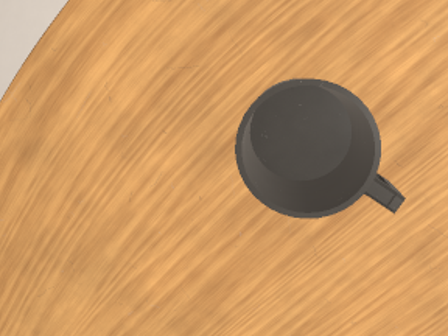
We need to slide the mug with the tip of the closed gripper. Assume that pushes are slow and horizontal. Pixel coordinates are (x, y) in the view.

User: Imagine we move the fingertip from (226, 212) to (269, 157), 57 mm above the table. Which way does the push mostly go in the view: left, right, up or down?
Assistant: up

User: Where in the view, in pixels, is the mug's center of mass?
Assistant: (311, 143)

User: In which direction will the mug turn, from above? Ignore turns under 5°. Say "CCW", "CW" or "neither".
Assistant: CW
